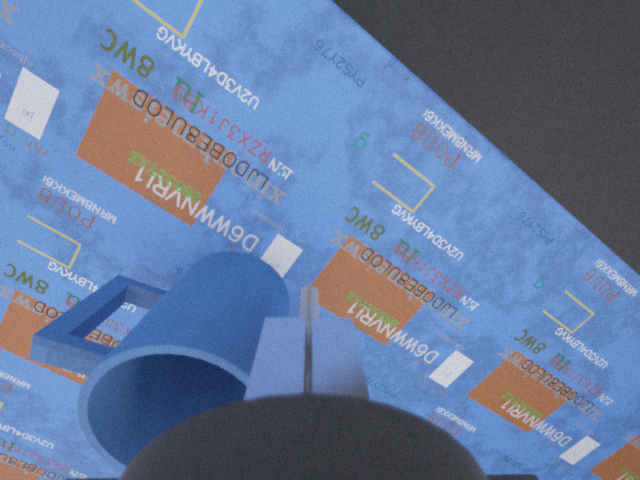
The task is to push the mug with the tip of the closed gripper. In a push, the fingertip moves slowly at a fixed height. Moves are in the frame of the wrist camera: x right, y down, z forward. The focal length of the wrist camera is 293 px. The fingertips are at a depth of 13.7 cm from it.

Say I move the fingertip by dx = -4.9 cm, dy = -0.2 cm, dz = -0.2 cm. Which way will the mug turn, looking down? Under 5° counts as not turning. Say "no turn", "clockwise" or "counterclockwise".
counterclockwise

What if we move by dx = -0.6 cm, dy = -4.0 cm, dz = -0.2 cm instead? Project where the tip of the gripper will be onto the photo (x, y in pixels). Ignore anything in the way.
(295, 217)

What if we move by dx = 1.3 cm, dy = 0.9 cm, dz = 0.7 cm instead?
(336, 319)

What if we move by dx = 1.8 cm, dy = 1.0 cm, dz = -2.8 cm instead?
(356, 346)
